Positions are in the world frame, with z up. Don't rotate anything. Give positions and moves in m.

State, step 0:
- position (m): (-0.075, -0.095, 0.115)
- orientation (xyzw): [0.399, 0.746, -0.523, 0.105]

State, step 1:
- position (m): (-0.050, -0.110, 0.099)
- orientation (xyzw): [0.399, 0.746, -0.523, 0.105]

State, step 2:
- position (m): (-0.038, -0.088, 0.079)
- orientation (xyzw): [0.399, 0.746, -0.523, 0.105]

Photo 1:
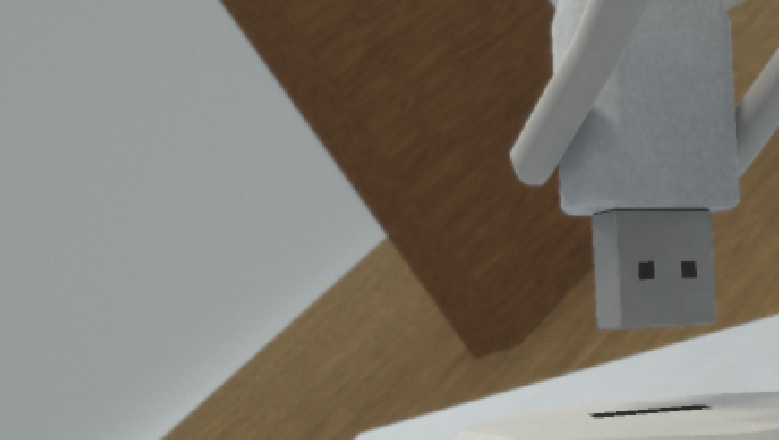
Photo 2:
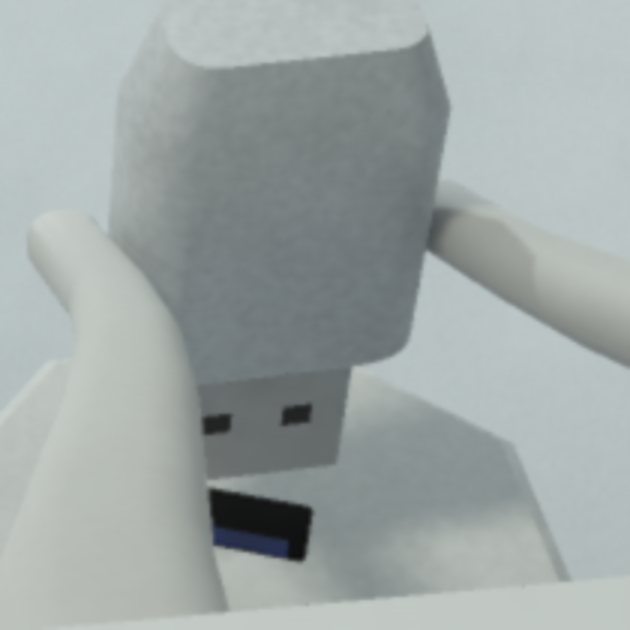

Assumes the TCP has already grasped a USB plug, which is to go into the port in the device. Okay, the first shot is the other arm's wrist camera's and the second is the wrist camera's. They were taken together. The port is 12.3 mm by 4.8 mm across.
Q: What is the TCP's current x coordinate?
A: -0.038 m
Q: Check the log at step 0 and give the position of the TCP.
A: (-0.075, -0.095, 0.115)
